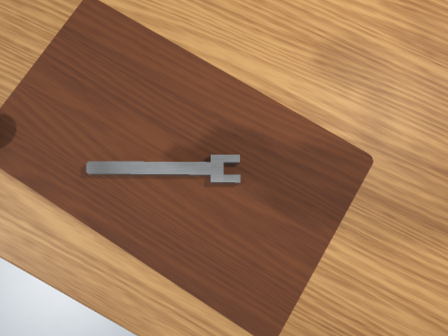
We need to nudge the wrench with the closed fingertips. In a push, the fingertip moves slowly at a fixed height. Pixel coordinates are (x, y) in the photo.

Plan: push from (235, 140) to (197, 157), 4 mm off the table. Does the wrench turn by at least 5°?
No.
